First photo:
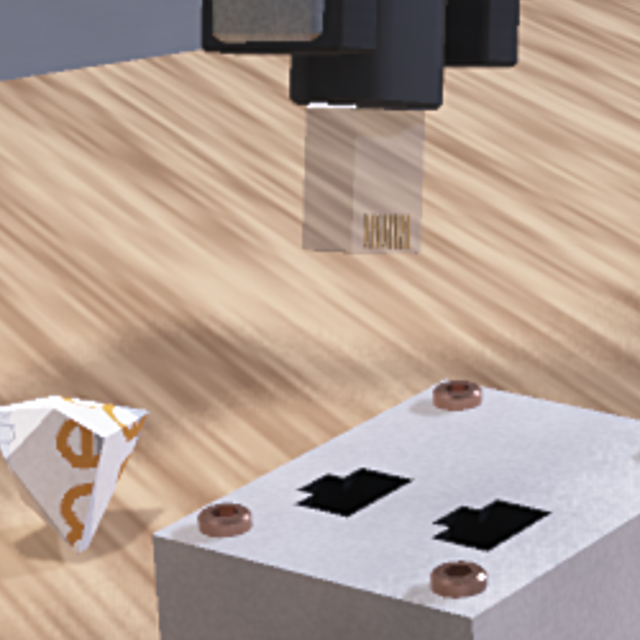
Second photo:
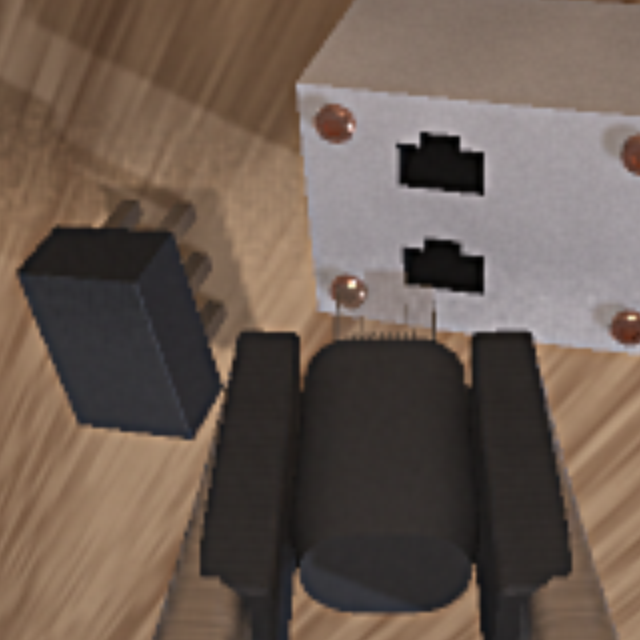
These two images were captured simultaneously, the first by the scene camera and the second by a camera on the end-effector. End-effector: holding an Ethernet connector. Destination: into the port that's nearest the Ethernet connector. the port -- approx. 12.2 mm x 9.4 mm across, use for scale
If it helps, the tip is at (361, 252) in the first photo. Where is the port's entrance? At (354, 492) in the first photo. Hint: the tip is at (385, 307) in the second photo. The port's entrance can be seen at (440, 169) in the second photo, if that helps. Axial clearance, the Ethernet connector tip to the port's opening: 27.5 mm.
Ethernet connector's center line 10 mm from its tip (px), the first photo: (364, 155)
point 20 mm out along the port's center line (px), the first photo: (345, 316)
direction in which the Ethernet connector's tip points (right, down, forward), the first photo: [-0.03, 1.00, 0.09]
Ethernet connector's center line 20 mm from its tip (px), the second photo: (385, 405)
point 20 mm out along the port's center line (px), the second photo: (401, 254)
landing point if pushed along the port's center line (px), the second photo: (440, 184)
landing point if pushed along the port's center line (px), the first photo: (373, 497)
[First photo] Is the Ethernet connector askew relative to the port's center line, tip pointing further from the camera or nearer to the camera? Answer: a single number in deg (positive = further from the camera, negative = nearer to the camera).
-17
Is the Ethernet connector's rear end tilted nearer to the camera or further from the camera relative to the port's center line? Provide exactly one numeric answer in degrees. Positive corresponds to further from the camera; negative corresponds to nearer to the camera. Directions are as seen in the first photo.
17
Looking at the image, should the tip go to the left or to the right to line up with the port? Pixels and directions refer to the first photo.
left
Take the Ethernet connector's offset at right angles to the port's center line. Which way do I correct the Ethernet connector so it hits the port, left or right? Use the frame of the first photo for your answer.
left
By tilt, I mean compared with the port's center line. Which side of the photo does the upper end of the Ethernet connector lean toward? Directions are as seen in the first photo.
The right.
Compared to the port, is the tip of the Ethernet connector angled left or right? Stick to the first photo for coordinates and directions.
Left.
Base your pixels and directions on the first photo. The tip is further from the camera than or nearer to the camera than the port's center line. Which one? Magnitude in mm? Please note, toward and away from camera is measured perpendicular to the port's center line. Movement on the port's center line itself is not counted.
1.7 mm nearer
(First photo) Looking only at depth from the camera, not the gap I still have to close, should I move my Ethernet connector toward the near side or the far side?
Toward the far side.
